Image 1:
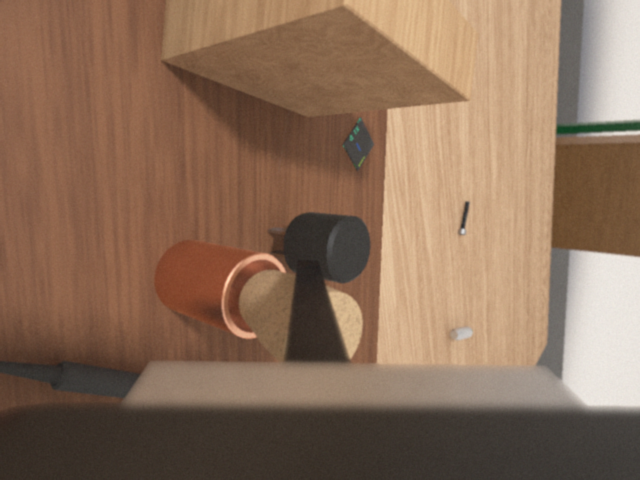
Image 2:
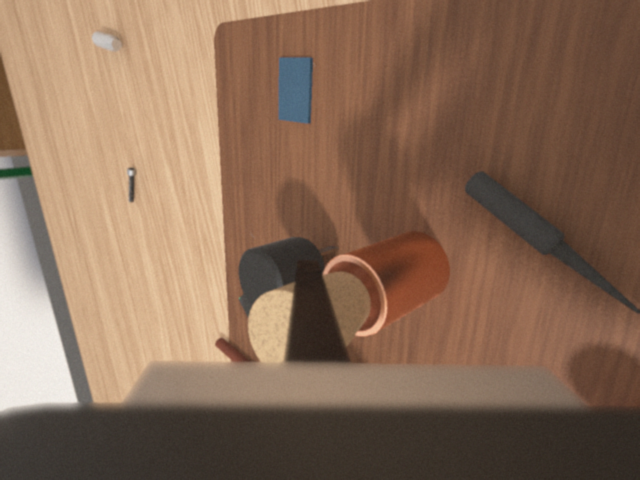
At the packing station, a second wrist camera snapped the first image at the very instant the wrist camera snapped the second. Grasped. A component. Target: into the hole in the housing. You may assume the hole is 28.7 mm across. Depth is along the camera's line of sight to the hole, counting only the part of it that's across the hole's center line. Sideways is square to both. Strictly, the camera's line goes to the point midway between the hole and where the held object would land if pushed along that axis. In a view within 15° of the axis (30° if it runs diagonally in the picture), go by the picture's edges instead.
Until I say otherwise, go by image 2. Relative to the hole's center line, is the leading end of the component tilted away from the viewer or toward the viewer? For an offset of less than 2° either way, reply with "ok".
away
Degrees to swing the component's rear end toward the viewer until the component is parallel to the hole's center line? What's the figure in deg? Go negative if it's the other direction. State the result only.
-14
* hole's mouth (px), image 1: (258, 296)
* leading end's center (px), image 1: (266, 298)
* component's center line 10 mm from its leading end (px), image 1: (279, 307)
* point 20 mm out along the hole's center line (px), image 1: (295, 306)
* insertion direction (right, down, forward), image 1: [-0.77, -0.12, 0.63]
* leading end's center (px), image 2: (343, 300)
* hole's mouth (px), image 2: (351, 296)
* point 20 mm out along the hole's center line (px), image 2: (315, 313)
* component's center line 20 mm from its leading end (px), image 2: (316, 317)
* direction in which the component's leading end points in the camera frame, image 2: [0.49, -0.19, 0.85]
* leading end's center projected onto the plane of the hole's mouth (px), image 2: (351, 296)
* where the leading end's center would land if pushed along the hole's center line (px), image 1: (258, 296)
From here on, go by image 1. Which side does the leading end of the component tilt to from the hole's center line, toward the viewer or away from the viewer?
away
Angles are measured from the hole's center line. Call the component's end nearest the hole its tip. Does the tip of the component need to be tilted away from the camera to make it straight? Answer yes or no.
no
